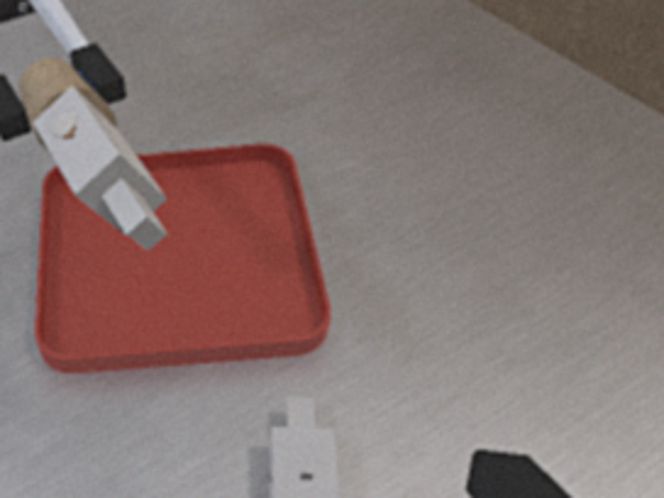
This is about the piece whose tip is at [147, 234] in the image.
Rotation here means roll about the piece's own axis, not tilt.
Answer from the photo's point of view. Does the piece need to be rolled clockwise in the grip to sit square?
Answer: Yes
